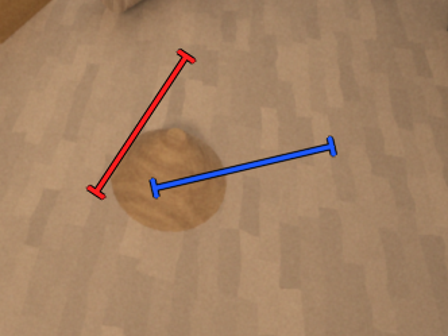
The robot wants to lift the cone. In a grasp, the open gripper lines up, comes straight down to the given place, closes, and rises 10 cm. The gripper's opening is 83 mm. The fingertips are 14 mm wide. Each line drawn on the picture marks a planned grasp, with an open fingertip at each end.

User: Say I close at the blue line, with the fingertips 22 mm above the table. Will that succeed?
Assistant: No.
